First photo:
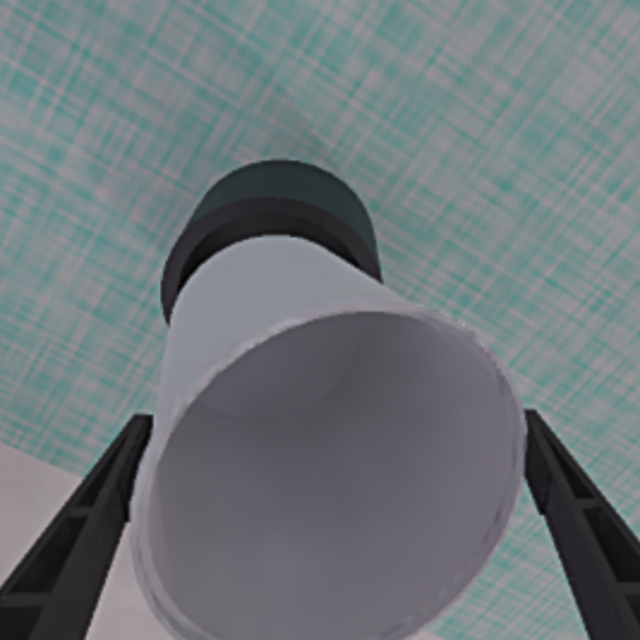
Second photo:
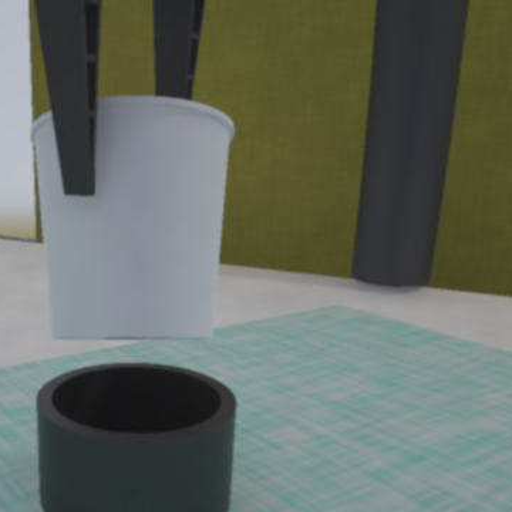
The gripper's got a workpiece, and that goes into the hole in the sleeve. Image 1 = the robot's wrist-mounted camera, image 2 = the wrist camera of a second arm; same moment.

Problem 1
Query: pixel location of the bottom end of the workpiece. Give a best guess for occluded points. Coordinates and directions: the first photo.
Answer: (270, 330)
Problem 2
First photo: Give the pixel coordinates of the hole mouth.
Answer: (272, 301)
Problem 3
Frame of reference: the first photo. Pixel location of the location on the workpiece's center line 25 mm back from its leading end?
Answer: (290, 372)
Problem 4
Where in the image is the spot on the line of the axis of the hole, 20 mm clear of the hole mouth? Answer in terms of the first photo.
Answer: (266, 337)
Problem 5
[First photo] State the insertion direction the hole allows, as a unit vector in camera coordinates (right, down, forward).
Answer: [-0.02, -0.35, 0.94]
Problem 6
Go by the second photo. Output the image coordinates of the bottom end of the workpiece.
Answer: (131, 338)
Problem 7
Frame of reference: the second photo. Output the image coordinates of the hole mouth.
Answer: (135, 396)
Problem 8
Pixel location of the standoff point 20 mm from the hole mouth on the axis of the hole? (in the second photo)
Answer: (136, 342)
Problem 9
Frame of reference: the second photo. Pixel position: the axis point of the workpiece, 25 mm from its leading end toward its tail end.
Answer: (131, 266)
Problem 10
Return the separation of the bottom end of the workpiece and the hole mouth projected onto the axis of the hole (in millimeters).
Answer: 20.5
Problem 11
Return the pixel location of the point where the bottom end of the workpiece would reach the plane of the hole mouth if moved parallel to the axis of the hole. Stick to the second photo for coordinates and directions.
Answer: (130, 393)
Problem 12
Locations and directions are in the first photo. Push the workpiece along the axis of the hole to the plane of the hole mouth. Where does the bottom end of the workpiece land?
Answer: (277, 294)
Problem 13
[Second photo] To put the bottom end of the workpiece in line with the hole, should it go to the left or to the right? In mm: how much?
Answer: 1.7 mm right
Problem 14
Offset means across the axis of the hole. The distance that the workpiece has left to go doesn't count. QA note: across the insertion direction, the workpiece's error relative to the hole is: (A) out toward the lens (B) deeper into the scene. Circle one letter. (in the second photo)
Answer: B
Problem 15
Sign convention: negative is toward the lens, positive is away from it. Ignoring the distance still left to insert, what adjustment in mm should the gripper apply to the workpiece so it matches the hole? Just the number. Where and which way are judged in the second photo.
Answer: -2.3
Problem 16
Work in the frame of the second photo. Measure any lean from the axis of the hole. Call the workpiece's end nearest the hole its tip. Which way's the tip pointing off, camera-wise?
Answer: Toward the camera.
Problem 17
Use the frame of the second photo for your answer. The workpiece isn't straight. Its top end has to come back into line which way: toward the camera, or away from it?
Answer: toward
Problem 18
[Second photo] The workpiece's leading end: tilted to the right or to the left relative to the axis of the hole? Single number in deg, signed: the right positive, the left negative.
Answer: 1
